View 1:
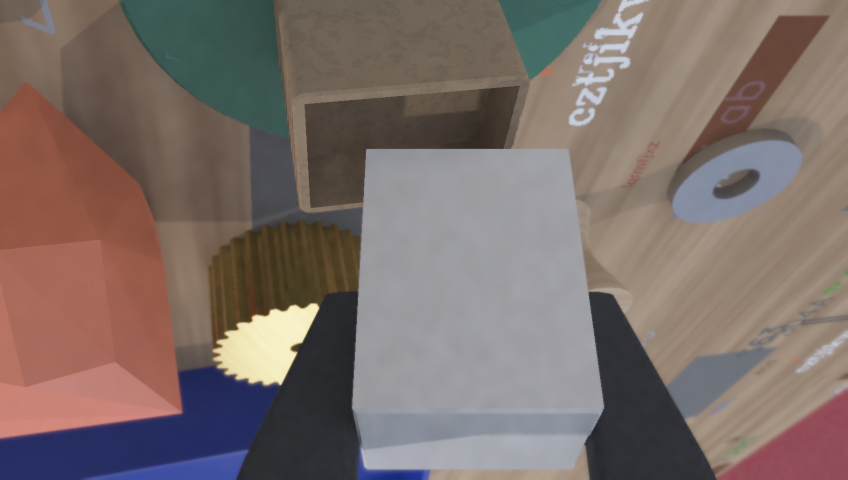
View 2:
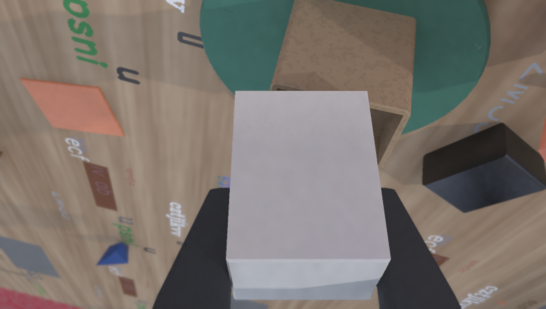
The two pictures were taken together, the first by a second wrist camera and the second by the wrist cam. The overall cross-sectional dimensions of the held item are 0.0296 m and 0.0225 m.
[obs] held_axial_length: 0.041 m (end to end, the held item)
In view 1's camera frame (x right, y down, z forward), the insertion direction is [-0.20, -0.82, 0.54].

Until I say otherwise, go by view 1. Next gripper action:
Swing the held item's back end 11° right and 2° away from the camera, pivoting on its leading end. Twist it 5° clockwise, as seen from its back end. Shift the held item 6 mm left and 9 mm toward the camera. Then guide it straight in.
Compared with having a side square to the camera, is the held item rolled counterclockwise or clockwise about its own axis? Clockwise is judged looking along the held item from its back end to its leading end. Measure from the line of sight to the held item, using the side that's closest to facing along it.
Clockwise
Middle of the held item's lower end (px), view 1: (464, 193)
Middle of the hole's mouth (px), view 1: (409, 150)
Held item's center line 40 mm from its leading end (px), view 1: (473, 439)
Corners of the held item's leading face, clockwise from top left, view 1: (369, 148), (564, 148), (545, 231), (377, 231)
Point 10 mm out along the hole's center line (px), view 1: (422, 202)
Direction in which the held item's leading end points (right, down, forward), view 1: [0.00, -0.83, 0.56]
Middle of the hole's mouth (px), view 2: (330, 130)
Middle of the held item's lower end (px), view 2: (299, 120)
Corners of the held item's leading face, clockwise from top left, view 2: (237, 90), (364, 90), (352, 145), (242, 145)
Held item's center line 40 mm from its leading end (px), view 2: (305, 279)
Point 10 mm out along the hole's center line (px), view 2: (325, 162)
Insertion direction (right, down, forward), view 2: [0.20, -0.81, 0.55]
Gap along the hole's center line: 4 mm
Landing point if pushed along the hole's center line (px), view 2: (301, 107)
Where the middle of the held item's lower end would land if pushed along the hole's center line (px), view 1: (458, 173)
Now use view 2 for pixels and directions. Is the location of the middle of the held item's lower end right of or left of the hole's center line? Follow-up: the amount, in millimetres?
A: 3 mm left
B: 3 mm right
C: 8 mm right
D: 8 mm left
D
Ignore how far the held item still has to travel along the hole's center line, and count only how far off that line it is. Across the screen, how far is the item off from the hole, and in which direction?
8 mm to the left
